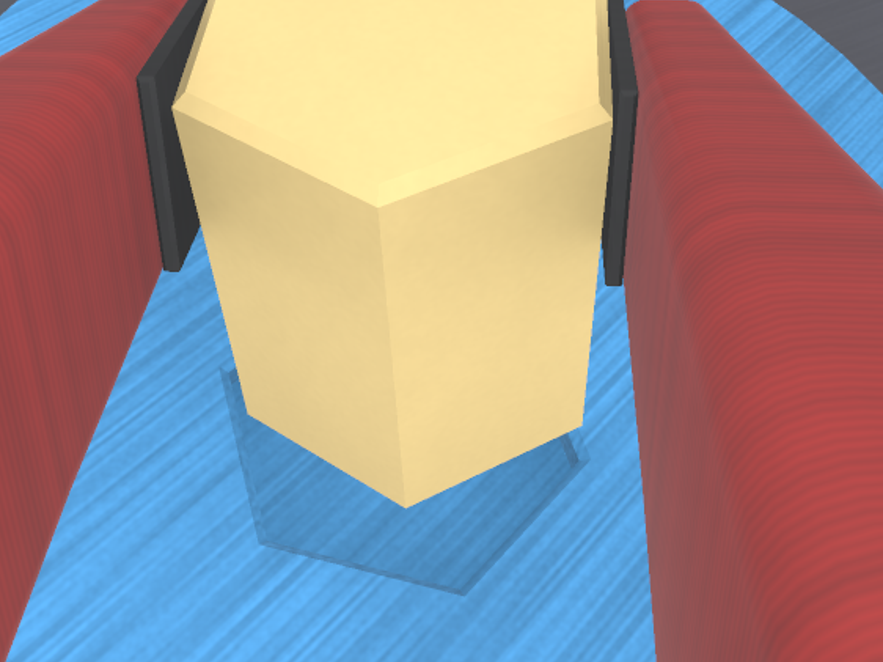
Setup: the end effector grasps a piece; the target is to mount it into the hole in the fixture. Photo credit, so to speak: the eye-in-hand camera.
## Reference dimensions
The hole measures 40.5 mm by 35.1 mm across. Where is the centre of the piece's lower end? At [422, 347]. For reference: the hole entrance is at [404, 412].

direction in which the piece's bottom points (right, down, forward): [0.00, 0.72, 0.70]
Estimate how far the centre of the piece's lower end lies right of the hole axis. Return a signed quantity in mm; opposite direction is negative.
0
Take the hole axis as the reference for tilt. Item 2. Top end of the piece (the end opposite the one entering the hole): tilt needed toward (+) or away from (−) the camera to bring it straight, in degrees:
2°
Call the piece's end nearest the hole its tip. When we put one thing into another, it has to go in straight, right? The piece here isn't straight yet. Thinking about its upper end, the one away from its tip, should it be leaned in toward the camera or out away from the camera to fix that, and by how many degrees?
In toward the camera, 2 degrees.
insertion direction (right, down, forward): [-0.16, 0.67, 0.73]
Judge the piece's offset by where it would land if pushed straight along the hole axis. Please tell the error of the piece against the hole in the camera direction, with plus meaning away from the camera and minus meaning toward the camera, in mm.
-1 mm
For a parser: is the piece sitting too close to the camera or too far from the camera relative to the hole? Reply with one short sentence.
It is too close to the camera.
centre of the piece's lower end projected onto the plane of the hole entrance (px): [406, 421]
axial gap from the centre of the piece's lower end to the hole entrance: 15 mm
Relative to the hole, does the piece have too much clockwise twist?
Yes.
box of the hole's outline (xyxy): [233, 272, 572, 579]
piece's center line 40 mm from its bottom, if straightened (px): [482, 65]
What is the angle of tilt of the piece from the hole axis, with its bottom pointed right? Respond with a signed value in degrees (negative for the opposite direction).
9
